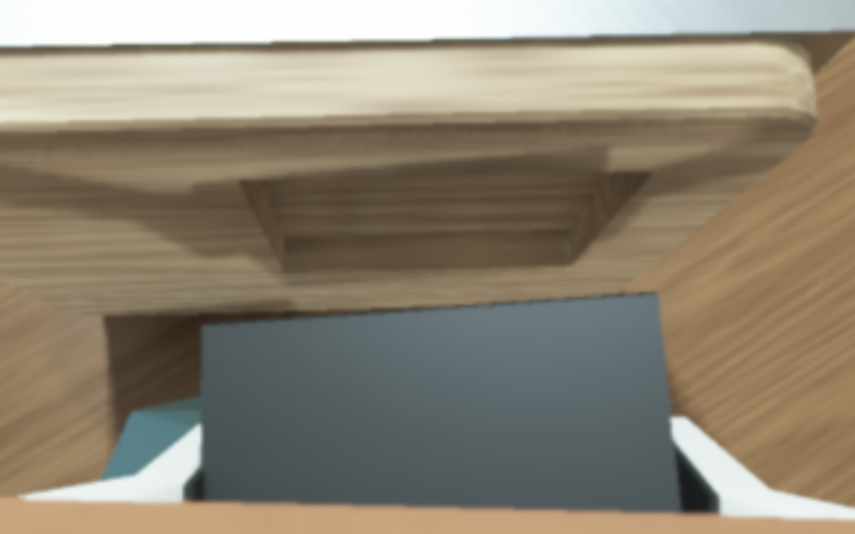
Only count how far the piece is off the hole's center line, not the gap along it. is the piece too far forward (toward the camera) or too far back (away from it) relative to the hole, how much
too far forward, 16 mm
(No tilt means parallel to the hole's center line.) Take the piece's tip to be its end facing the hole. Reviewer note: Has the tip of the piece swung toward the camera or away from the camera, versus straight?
The tip has swung 3° away from the camera.
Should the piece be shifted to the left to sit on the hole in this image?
Yes
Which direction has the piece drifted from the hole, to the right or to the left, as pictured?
It has drifted to the right.
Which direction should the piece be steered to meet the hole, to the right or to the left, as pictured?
It should be steered to the left.
